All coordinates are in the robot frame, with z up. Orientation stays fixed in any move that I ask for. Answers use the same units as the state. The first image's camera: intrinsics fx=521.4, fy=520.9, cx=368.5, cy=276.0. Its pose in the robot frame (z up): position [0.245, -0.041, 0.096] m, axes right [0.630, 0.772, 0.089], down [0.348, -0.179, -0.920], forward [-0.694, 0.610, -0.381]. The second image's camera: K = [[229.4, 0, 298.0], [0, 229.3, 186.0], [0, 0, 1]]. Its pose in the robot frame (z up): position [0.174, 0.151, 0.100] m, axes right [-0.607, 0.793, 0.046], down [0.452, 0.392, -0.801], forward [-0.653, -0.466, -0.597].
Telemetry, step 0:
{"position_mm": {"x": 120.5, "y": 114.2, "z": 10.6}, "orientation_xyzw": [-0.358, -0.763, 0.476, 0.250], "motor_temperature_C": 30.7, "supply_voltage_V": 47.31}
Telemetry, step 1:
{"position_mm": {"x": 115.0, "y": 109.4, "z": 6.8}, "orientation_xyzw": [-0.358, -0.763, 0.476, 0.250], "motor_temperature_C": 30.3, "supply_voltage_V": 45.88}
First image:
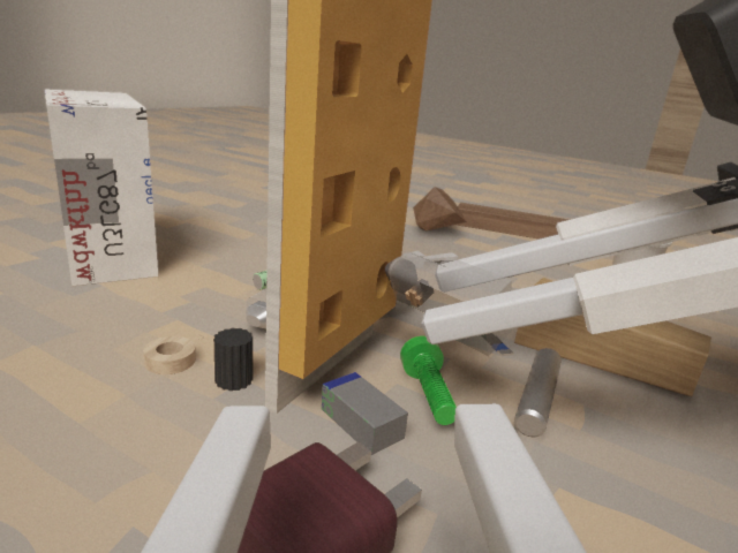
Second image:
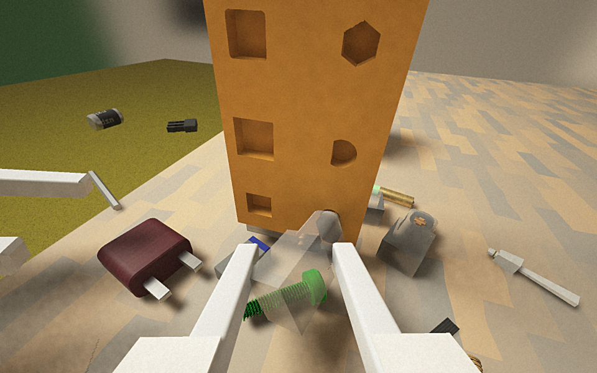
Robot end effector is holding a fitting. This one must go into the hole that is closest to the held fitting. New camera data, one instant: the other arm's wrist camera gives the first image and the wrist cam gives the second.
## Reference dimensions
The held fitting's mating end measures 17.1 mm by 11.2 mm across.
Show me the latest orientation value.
[-0.358, -0.763, 0.476, 0.250]

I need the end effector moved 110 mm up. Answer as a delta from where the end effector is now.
{"x": 0.0, "y": 0.0, "z": 110.0}
